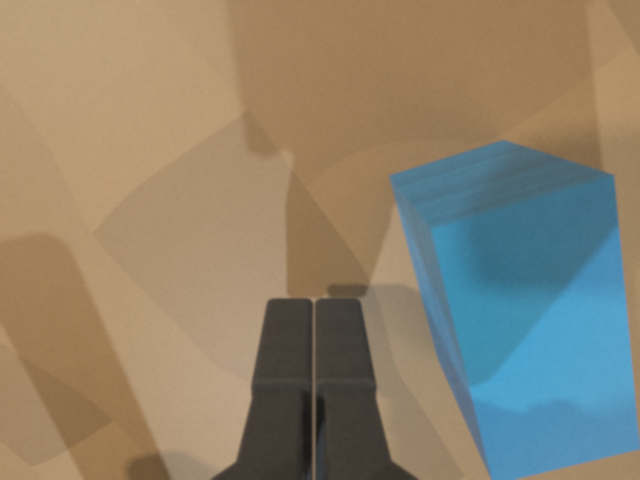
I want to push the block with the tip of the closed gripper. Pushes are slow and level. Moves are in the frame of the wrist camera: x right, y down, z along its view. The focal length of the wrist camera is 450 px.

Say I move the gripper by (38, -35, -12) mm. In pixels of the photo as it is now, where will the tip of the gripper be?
(495, 190)

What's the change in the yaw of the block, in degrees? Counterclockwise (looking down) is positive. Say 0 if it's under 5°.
-36

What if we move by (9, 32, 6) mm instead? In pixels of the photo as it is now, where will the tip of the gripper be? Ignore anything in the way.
(349, 471)

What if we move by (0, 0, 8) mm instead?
(314, 339)

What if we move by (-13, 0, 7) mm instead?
(260, 339)

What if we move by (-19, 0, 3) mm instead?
(232, 344)
